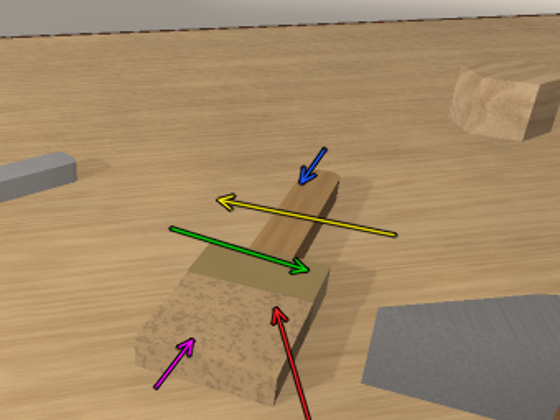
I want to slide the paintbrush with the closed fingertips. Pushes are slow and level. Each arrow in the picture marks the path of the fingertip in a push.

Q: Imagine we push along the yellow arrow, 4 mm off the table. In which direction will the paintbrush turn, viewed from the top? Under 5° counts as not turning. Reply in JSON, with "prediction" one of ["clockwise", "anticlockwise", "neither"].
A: {"prediction": "anticlockwise"}
